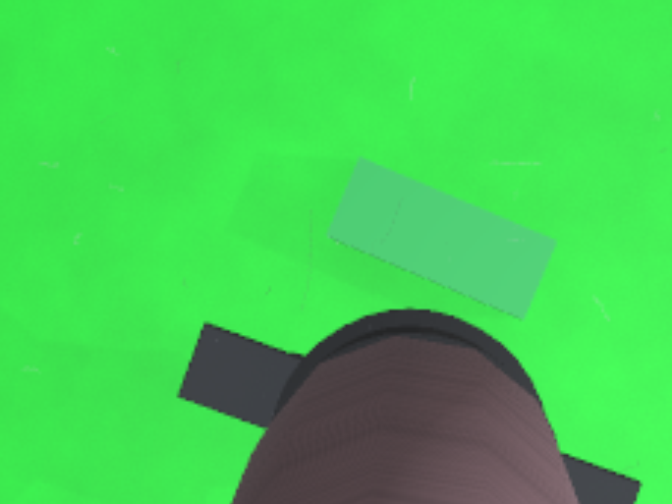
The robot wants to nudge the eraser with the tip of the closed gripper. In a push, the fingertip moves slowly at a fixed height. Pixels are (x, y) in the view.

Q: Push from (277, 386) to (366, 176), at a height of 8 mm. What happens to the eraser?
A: It slides, and turns clockwise by about 40° (seen from above).
